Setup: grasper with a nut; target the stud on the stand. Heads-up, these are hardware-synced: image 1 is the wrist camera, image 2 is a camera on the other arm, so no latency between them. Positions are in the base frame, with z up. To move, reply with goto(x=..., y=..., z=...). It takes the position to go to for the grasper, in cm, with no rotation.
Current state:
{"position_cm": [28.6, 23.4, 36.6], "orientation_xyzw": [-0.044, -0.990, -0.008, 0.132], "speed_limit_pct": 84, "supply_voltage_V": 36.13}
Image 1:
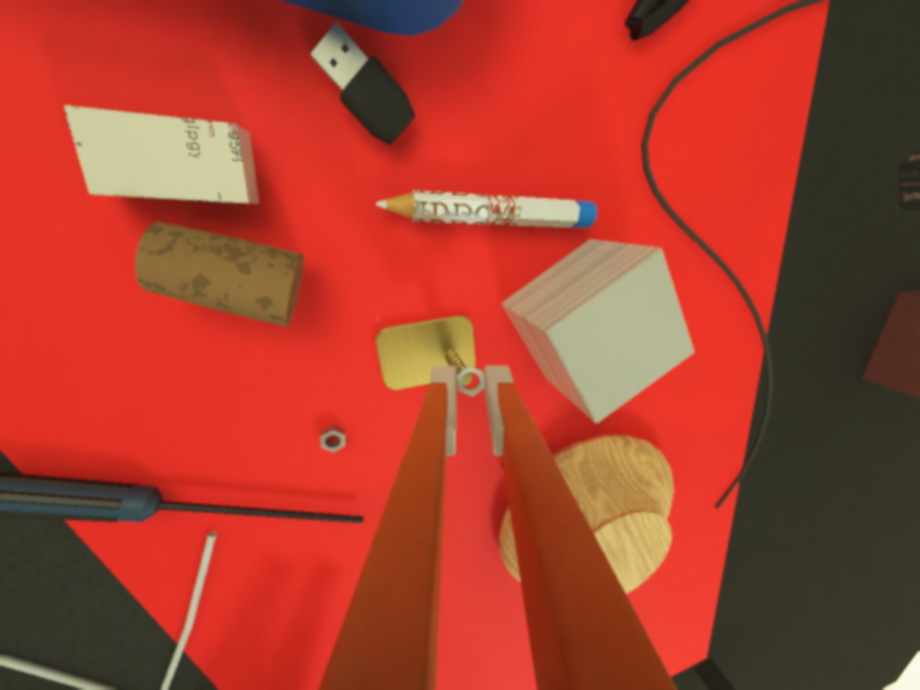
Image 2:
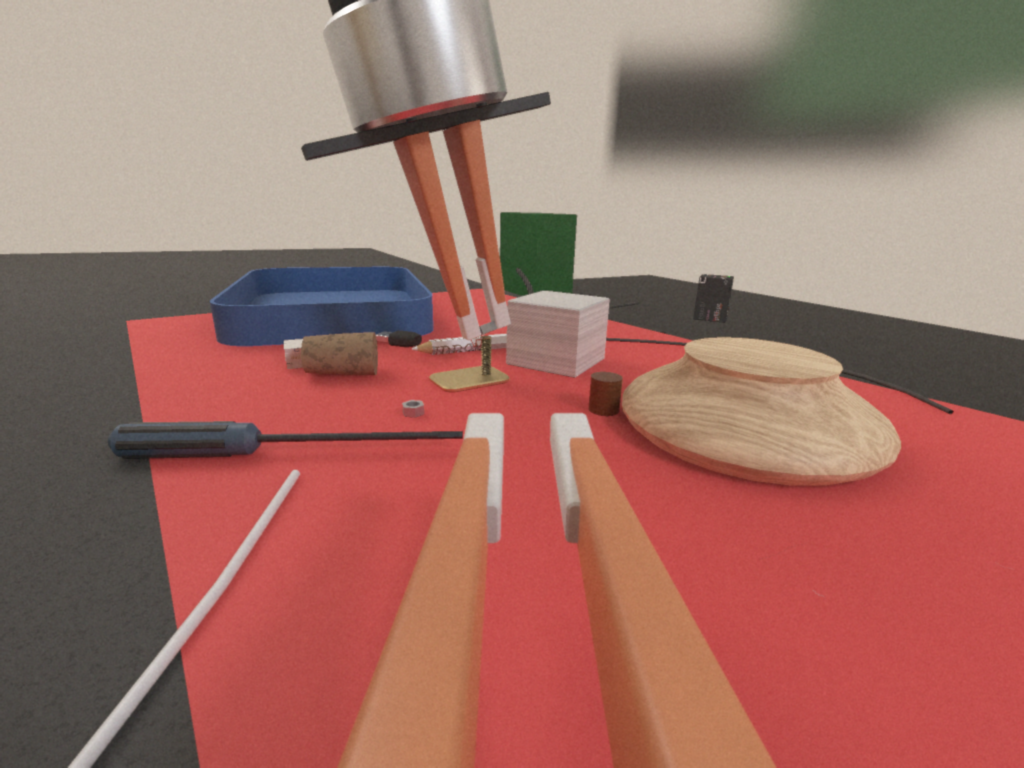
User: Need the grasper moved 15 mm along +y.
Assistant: goto(x=28.6, y=24.9, z=36.6)
